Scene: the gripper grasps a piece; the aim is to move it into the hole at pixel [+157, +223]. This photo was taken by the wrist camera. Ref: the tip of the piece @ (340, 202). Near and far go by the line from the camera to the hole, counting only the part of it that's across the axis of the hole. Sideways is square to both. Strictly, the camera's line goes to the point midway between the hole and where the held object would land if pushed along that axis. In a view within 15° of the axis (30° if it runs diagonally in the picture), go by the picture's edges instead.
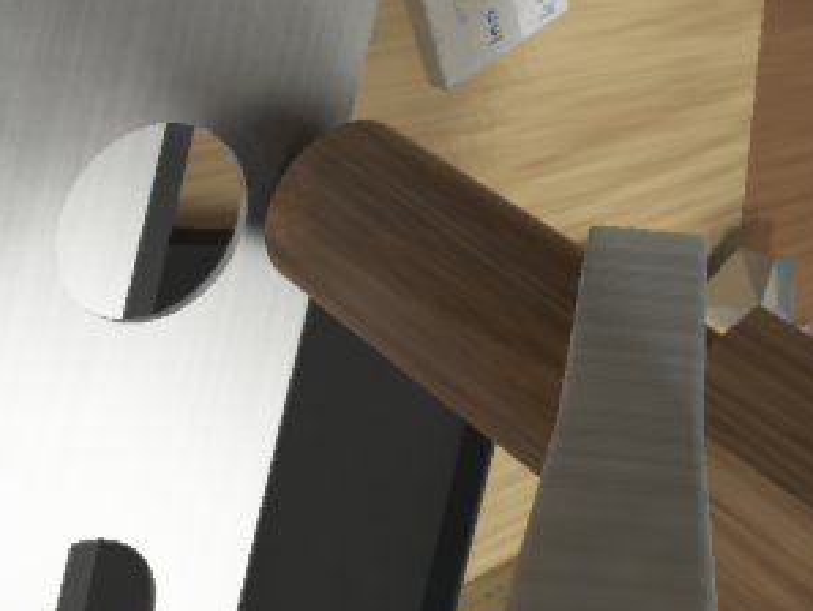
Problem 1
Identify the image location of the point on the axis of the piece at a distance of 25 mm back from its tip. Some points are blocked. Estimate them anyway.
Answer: (471, 293)
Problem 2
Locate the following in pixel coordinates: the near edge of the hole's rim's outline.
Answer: (74, 184)
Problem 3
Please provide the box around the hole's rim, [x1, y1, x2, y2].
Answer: [56, 123, 246, 323]
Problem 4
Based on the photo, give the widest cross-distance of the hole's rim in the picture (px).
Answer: 216 px
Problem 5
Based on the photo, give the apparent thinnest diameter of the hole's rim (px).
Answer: 171 px
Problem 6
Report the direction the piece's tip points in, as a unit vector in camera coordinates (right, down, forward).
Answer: [-0.73, -0.36, 0.57]
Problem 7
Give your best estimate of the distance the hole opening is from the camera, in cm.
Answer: 16.7 cm
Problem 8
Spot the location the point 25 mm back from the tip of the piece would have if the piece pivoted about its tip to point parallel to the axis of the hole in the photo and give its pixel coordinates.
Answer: (468, 262)
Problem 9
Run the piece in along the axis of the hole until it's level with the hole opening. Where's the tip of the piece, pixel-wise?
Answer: (309, 187)
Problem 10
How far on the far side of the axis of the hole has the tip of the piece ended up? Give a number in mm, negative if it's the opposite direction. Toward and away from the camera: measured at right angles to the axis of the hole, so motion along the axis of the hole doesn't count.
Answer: 18.2
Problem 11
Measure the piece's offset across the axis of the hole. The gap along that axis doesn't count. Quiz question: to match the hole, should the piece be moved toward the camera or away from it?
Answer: Toward it
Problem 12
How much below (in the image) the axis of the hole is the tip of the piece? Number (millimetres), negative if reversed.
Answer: -12.6
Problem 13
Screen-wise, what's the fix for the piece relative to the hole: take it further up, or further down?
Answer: Take it further down on the screen.
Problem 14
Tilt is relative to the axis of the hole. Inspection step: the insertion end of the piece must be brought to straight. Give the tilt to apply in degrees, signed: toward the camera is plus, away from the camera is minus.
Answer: -8°
